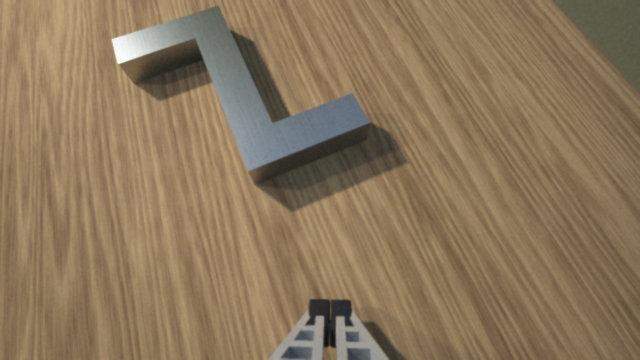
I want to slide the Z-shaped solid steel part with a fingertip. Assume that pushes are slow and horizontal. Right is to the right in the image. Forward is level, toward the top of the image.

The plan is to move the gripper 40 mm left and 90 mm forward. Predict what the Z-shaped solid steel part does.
It slides along with almost no turn.

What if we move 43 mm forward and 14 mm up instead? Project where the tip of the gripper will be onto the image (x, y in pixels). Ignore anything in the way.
[329, 207]

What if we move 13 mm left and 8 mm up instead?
[300, 306]
